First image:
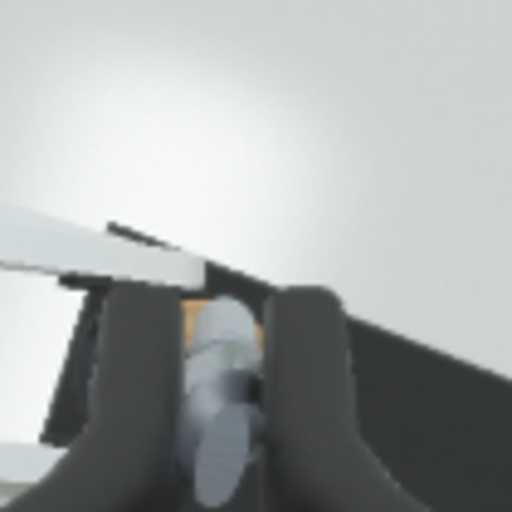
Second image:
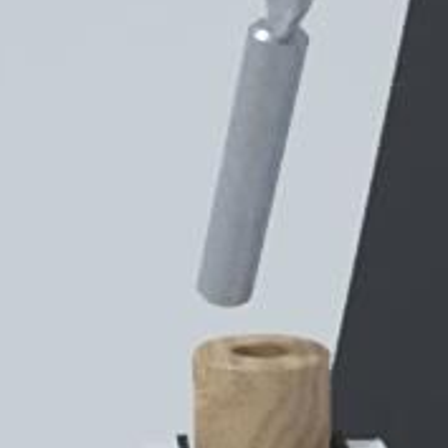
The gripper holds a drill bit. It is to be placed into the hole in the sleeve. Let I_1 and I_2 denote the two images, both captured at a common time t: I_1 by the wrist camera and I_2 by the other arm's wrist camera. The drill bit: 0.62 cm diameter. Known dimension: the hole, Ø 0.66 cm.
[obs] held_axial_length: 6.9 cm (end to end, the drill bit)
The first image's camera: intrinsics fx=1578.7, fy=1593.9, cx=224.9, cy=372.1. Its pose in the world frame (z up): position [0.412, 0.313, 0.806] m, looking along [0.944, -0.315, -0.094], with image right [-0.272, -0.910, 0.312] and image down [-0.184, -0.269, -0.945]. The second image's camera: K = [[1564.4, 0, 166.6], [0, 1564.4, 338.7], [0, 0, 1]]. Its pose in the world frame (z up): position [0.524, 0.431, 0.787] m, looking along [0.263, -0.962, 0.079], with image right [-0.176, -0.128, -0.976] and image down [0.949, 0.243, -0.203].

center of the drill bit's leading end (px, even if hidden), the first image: [224, 328]
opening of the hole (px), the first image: [207, 373]
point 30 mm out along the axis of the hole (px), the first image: [316, 374]
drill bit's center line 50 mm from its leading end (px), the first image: [222, 404]
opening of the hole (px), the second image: [261, 349]
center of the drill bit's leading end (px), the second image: [222, 295]
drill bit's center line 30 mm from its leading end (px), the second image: [277, 39]
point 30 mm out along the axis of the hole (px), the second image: [262, 77]
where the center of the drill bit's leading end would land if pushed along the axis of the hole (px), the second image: [223, 352]
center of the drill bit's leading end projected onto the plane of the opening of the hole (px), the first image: [204, 330]
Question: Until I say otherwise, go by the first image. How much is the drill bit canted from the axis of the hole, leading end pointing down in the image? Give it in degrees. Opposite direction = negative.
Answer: -7
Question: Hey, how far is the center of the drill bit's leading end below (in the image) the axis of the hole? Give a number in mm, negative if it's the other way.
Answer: -4.4
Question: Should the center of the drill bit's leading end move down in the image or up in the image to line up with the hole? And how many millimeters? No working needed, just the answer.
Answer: down, 4.4 mm
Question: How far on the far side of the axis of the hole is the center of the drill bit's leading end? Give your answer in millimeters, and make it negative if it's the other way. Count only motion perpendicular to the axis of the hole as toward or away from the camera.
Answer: -0.2
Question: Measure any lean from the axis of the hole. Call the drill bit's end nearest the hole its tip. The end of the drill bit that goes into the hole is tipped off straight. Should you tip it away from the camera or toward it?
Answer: toward
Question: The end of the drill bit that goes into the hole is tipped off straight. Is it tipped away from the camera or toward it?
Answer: away
